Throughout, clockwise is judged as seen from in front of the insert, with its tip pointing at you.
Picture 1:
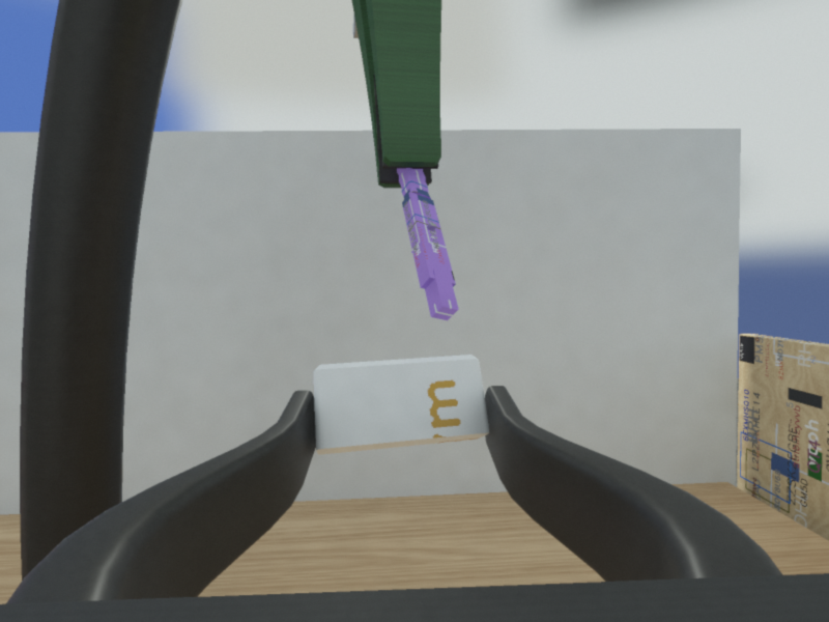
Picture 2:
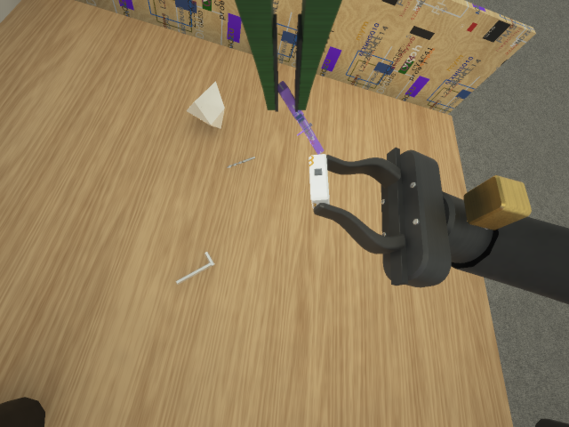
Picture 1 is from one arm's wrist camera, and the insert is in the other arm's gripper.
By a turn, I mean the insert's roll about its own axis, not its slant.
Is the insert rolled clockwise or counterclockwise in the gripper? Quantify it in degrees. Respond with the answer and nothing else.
25.9 deg clockwise
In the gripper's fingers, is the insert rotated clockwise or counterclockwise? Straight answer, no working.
clockwise
